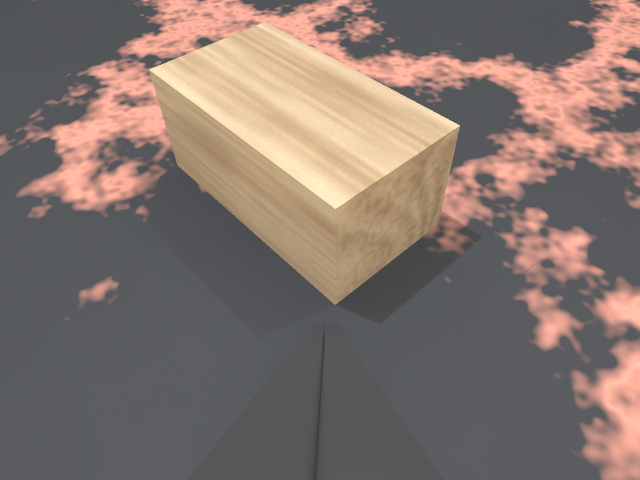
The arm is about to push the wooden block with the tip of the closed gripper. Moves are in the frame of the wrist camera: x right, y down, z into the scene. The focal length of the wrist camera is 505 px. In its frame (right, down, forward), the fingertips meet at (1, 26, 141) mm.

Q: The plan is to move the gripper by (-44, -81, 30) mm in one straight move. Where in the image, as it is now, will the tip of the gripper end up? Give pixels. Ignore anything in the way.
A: (194, 78)

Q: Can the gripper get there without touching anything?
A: No

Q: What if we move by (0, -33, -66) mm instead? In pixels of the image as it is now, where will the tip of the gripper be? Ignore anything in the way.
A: (329, 194)

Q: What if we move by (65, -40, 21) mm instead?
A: (527, 196)
